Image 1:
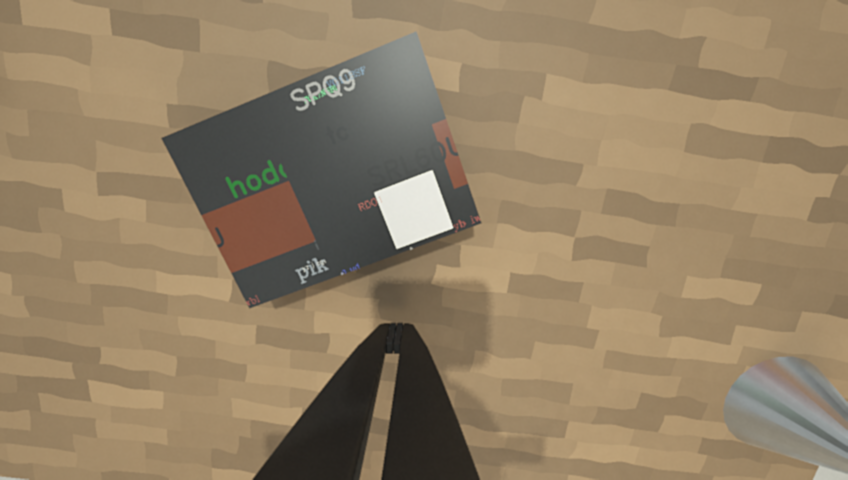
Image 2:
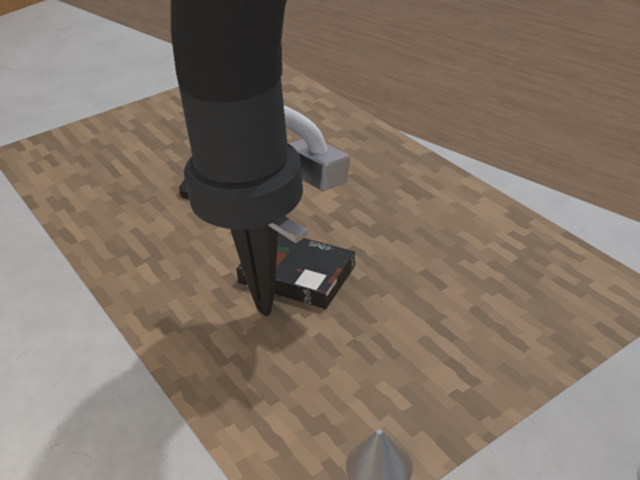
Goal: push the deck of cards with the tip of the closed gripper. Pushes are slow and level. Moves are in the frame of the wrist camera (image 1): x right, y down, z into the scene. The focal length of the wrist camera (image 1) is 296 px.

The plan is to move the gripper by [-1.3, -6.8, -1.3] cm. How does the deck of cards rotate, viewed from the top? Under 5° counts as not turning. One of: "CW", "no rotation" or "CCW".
CCW

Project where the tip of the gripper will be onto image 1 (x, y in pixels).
[356, 143]
